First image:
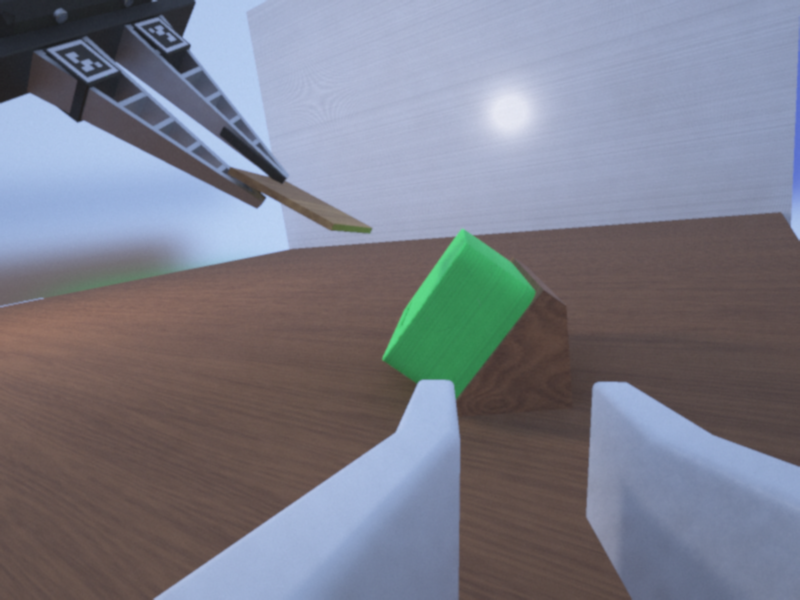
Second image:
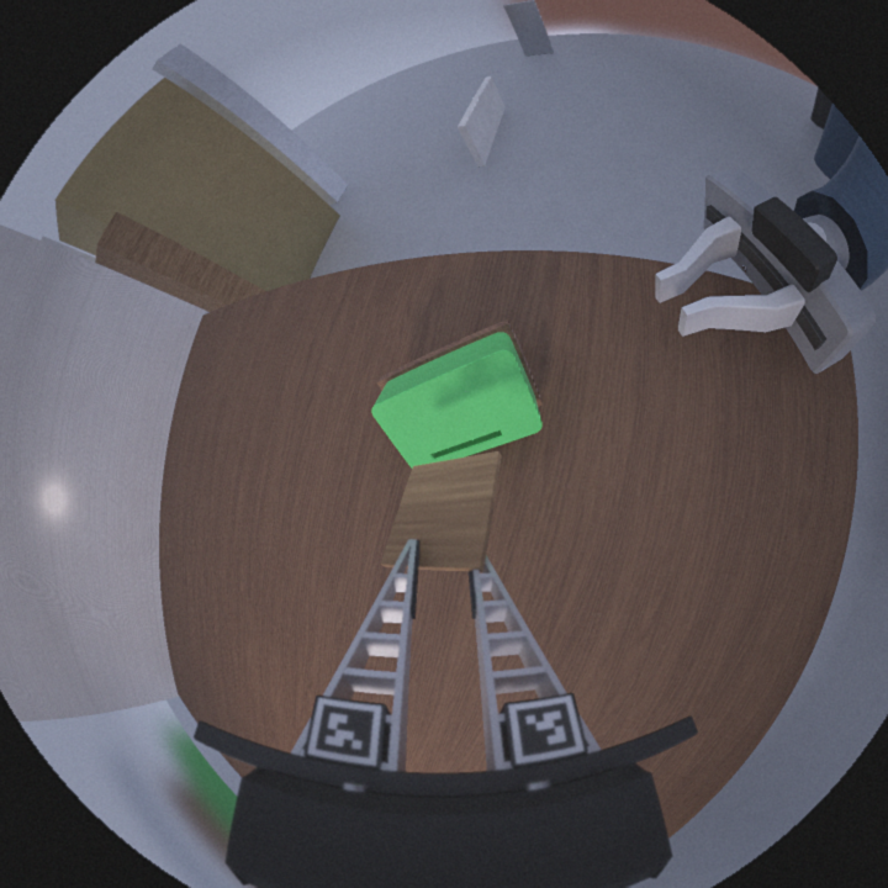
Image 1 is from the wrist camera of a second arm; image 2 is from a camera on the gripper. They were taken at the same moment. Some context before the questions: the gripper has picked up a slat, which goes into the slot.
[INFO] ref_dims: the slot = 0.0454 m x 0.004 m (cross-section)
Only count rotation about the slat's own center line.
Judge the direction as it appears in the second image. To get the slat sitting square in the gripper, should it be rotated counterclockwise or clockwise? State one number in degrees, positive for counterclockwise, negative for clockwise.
-30.1
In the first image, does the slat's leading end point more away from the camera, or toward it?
toward
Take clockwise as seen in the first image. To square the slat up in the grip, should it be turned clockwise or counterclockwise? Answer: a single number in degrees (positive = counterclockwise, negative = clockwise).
+30.1
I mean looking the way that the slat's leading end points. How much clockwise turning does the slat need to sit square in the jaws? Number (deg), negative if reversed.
+30.1
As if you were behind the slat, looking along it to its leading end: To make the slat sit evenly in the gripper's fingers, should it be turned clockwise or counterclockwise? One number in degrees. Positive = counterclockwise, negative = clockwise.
-30.1
